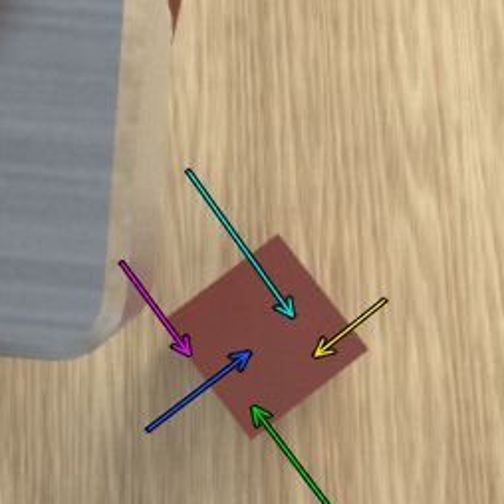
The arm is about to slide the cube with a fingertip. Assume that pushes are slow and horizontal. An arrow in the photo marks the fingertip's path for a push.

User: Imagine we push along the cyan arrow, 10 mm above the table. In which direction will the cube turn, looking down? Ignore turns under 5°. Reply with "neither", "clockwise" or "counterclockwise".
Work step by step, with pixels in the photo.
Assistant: The push goes from (188, 171) to (292, 315).
In the photo, it goes mostly down.
The center of mass is at (262, 341).
The push's line passes right of the center of mass.
Pushing down, right of the center of mass, turns it clockwise.
Answer: clockwise
